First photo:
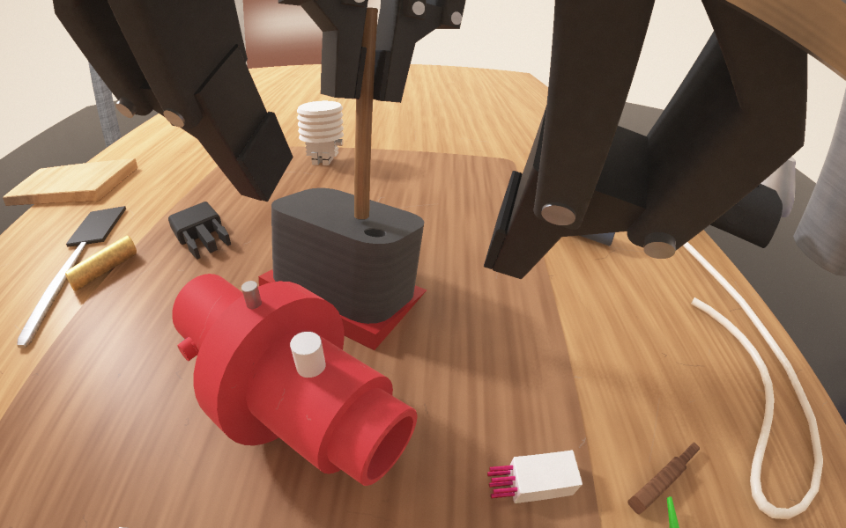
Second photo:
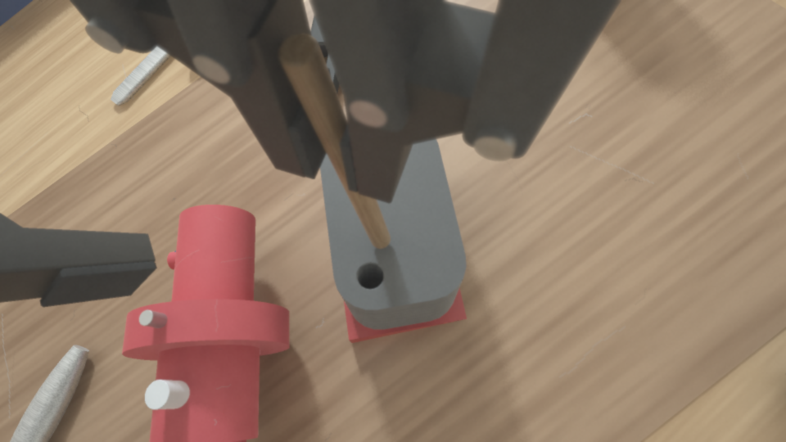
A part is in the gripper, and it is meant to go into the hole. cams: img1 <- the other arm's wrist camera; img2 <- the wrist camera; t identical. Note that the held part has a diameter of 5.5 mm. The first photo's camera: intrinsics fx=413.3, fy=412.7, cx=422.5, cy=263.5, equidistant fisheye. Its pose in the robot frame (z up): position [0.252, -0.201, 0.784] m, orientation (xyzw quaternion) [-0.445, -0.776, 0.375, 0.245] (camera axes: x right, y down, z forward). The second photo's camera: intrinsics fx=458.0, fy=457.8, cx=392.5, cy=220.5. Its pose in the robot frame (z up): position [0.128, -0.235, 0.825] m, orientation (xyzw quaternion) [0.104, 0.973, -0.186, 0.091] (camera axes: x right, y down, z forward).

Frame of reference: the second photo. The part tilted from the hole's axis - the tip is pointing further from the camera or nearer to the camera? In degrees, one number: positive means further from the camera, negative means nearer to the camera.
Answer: -1
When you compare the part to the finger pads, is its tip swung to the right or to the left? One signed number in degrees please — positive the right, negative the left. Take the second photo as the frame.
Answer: 7
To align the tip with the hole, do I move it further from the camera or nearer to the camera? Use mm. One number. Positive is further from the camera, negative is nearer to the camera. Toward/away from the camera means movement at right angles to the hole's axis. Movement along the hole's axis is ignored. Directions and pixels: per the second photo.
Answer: -8.9
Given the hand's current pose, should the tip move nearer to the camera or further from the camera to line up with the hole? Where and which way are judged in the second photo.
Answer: Nearer
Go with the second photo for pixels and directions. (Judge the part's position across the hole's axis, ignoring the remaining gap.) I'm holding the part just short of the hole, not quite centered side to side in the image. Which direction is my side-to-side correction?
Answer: Leftward.
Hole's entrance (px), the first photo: [375, 232]
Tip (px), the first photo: [361, 216]
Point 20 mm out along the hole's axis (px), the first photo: [380, 176]
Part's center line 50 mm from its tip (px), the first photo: [365, 76]
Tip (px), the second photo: [380, 239]
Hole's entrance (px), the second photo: [370, 275]
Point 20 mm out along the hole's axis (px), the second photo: [363, 252]
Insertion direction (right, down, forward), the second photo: [0.03, 0.38, 0.92]
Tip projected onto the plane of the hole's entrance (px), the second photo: [381, 241]
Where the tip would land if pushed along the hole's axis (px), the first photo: [361, 221]
